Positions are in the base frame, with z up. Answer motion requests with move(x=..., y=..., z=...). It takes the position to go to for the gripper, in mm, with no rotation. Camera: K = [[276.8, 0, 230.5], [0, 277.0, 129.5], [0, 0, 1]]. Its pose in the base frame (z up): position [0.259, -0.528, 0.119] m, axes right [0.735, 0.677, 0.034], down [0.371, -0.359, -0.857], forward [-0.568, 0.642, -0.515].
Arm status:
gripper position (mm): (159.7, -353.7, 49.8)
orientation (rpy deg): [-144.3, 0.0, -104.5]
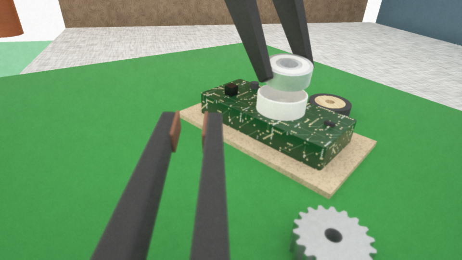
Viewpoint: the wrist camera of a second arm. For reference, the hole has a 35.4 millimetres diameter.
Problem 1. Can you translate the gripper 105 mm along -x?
move(x=54.7, y=-353.7, z=49.8)
